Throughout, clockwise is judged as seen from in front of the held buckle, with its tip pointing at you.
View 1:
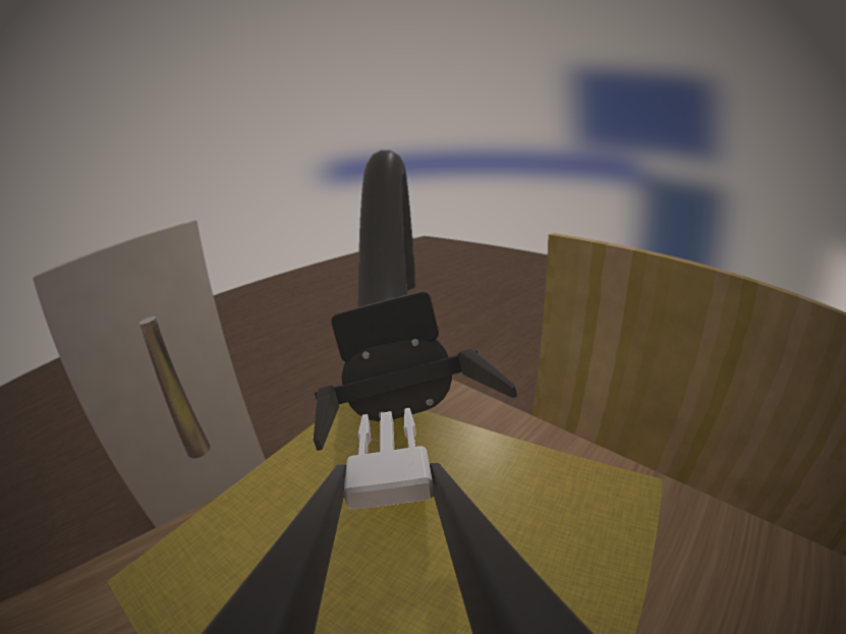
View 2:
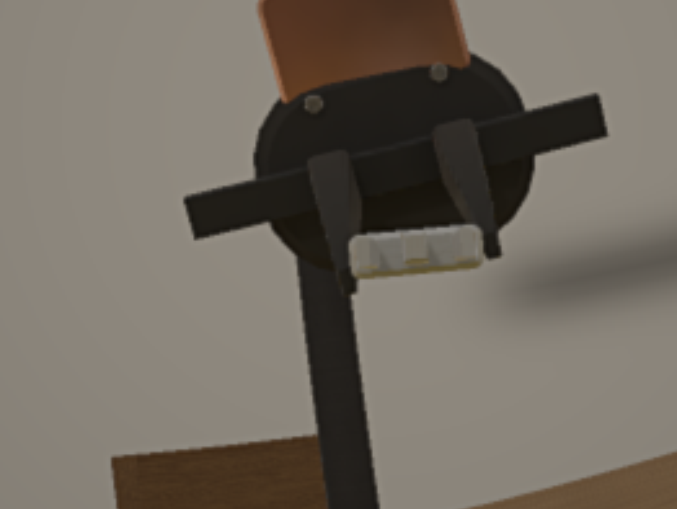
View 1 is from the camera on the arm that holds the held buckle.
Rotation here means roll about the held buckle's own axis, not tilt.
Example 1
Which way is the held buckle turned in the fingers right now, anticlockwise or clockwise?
clockwise
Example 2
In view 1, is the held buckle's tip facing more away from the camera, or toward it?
away
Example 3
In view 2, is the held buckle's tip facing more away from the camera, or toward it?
toward
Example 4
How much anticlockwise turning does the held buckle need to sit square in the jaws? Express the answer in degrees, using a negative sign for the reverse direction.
9
